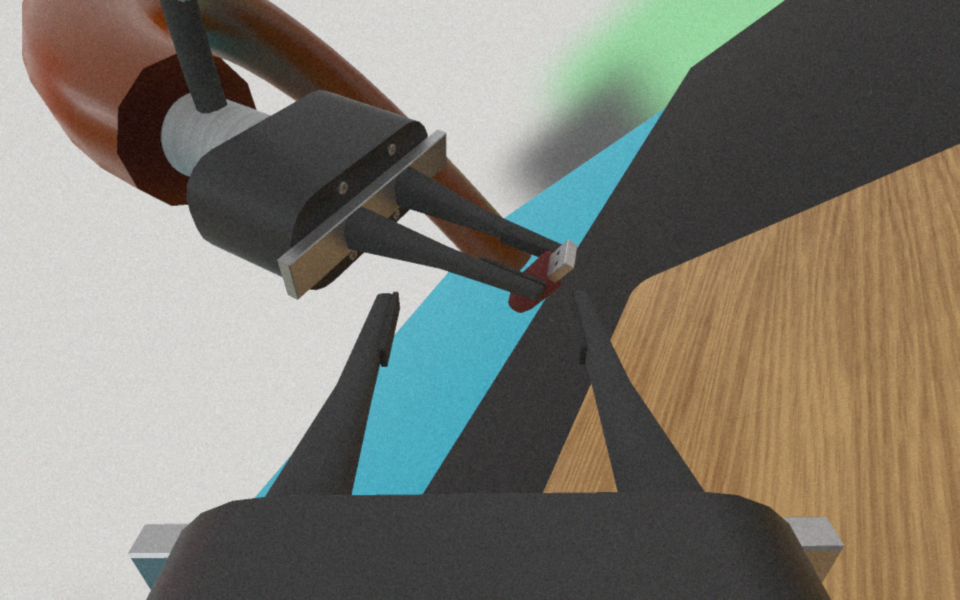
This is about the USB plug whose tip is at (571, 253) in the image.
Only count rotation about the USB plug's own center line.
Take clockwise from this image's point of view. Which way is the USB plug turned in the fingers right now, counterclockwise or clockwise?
counterclockwise
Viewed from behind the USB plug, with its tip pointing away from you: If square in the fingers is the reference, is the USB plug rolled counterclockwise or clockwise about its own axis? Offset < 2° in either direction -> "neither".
clockwise
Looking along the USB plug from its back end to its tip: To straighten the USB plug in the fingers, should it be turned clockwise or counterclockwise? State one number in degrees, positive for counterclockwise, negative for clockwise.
+18
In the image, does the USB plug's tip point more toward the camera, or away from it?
toward
